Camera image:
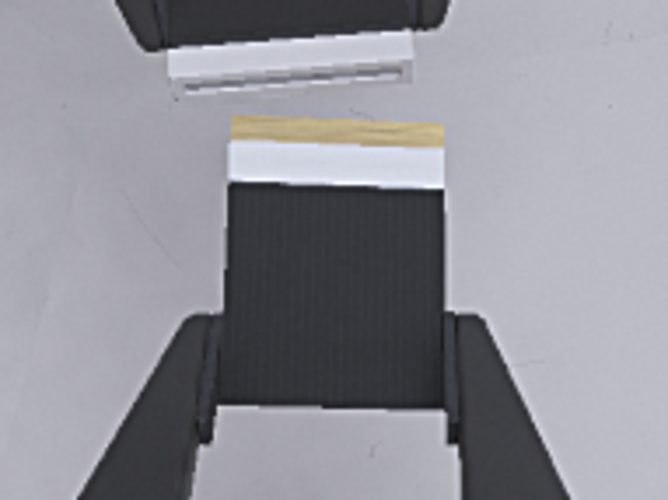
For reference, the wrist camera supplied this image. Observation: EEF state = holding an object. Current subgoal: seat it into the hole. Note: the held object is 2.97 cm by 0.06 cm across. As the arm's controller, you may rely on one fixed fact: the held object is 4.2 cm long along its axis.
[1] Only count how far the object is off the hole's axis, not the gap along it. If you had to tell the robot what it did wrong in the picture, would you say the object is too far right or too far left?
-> I'd say it's too far right.

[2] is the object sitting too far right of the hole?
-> yes

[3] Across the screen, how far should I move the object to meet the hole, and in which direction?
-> 6 mm to the left

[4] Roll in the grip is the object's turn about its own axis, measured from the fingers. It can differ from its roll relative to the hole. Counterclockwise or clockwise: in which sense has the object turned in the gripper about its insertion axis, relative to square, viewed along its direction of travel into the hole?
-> Clockwise

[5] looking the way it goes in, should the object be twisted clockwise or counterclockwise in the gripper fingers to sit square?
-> counterclockwise

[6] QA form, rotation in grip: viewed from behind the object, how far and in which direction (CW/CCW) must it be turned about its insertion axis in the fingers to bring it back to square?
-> 6° CCW

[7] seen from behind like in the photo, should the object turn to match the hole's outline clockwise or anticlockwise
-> anticlockwise

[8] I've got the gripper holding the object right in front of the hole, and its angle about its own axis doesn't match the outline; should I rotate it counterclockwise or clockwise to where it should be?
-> Rotate it 6° counterclockwise.

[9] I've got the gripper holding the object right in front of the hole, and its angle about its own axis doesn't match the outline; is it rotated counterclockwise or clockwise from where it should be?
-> It's rotated 6° clockwise from where it should be.

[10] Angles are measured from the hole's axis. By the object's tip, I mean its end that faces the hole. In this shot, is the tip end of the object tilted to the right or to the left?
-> It's tilted to the right.

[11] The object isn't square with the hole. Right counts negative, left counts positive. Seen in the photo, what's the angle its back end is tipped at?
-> 4°

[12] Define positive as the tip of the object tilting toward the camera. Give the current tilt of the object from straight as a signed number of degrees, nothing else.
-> 9

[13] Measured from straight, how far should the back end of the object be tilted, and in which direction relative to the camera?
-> 9°, toward the camera

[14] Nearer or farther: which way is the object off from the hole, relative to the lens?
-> Nearer

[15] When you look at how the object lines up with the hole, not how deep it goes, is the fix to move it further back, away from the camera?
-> Yes
